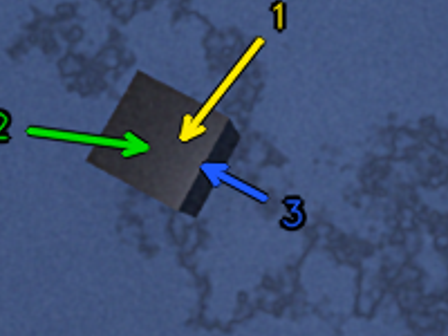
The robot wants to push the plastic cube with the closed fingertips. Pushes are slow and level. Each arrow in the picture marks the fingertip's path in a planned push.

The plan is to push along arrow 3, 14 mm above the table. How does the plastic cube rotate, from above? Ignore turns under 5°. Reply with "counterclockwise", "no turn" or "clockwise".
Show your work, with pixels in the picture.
The push goes from (264, 198) to (204, 166).
In the picture, it goes mostly left.
The center of mass is at (169, 148).
The push's line passes through the center of mass.
Pushing left, through the center of mass, slides it with almost no turn.
Answer: no turn
